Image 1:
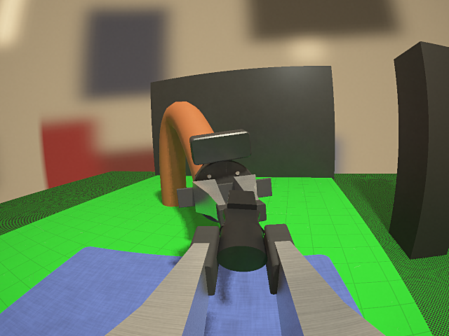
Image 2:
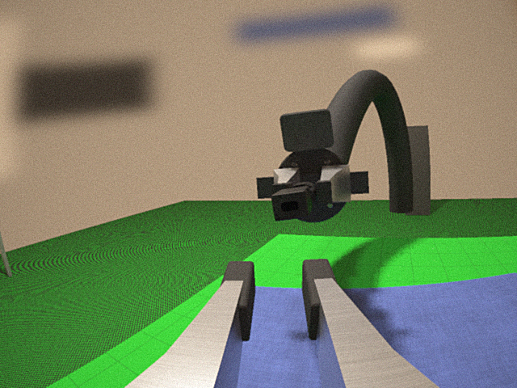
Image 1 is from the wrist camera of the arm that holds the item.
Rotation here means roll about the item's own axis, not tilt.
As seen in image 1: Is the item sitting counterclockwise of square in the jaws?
No
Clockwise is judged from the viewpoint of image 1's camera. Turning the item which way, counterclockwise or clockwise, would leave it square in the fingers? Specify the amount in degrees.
Counterclockwise, 5.4°
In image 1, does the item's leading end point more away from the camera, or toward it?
Away
